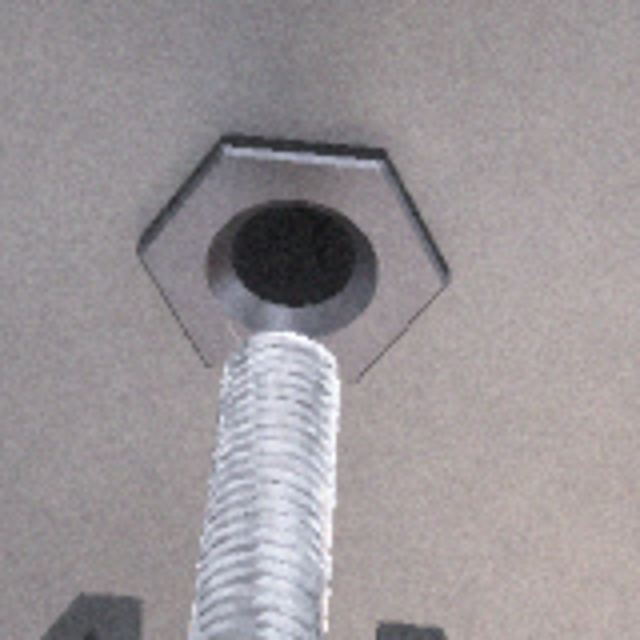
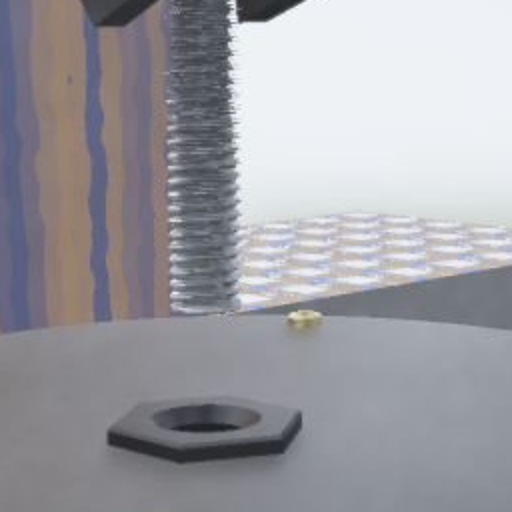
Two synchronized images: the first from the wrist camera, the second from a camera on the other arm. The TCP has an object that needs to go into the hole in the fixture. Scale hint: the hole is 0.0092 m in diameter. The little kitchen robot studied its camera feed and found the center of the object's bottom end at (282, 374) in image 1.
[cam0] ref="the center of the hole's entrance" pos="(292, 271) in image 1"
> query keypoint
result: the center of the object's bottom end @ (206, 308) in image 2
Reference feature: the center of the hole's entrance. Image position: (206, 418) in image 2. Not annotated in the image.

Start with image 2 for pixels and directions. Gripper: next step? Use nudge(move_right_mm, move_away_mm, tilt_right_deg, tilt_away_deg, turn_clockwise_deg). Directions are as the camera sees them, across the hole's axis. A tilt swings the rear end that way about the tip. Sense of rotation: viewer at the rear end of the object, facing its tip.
nudge(-0.1, 0.4, 0, 0, 0)
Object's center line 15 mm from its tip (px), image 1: (267, 534)
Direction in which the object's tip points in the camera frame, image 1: [0.05, -0.47, 0.88]
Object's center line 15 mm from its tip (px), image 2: (204, 160)
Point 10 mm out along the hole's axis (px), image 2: (205, 327)
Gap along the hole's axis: 12.1 mm
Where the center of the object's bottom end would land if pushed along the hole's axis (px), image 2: (207, 419)
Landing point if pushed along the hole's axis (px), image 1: (292, 266)
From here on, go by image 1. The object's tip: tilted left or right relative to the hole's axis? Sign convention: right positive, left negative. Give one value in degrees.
0
